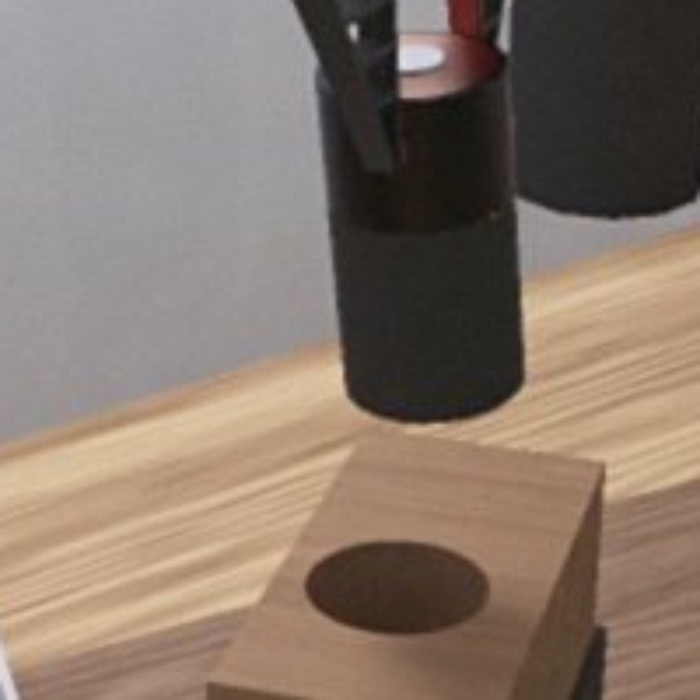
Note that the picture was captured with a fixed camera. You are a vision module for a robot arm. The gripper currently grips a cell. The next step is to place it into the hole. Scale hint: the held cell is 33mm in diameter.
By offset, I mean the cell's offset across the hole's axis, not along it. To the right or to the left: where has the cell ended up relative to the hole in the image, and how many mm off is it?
To the right, 5.8 mm

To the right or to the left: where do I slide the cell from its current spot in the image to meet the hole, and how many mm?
To the left, 5.8 mm

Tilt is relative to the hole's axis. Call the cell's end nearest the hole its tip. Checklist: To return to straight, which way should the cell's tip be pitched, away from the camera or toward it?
The tip should be pitched 3° toward the camera.

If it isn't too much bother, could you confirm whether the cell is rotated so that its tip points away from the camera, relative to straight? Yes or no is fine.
Yes

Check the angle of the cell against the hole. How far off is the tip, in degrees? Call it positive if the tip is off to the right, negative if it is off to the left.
+5°

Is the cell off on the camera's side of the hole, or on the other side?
the camera's side
